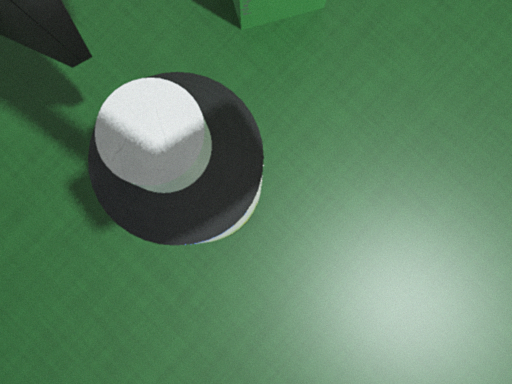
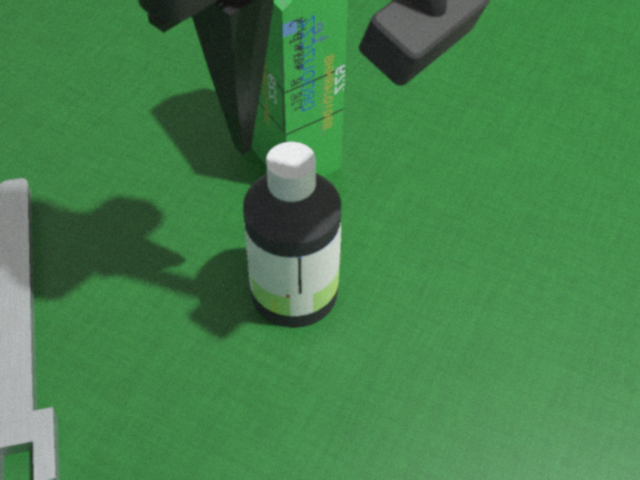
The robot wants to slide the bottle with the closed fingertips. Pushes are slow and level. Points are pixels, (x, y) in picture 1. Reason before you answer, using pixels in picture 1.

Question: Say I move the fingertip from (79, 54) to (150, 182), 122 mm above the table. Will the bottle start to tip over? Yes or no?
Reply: Center of mass: (191, 172)
The push is 122 mm up, and the edge of the base is 30 mm past the center of mass.
Tipping takes table friction over about 0.2, and most tables have more.
Answer: Yes
